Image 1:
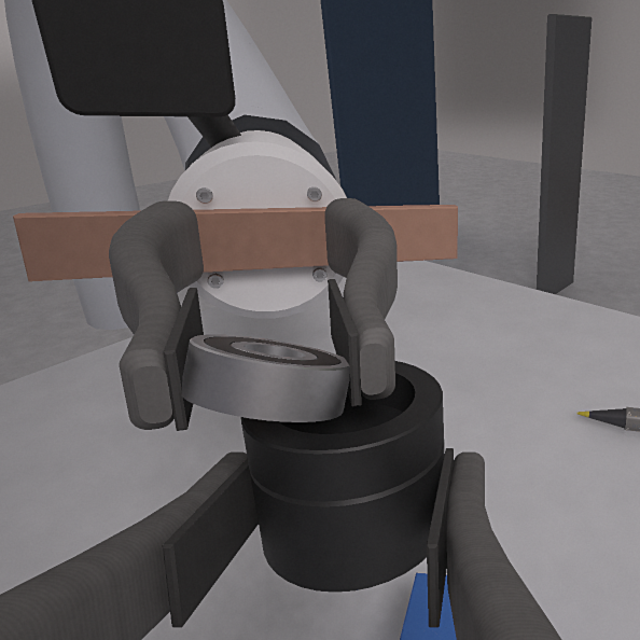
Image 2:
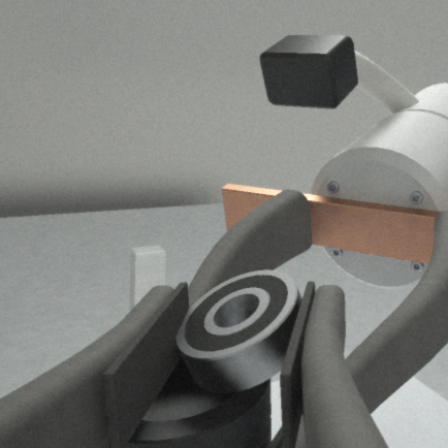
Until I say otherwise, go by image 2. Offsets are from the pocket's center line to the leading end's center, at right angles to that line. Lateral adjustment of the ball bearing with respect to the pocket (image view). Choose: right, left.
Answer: Left

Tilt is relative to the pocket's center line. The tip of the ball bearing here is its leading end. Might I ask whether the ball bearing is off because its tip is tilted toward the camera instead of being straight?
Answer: No

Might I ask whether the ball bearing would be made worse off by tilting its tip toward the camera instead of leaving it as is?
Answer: No

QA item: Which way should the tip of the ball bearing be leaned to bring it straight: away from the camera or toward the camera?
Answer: The tip should be leaned 7° toward the camera.

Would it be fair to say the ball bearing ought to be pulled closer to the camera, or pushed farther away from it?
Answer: pulled

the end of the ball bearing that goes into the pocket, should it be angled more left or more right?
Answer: left
